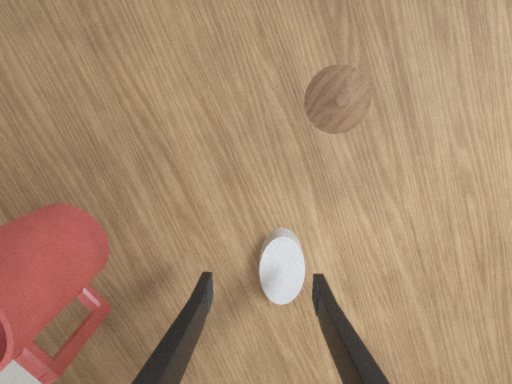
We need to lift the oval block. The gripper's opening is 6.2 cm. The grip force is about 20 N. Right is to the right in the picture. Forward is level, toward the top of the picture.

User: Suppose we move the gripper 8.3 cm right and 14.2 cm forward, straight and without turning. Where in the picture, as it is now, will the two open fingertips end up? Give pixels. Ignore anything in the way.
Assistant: [372, 30] and [505, 29]

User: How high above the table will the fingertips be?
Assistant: 6.3 cm

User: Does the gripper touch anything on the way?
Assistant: No.

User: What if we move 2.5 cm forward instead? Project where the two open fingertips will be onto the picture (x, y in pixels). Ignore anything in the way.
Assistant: [211, 247] and [314, 249]
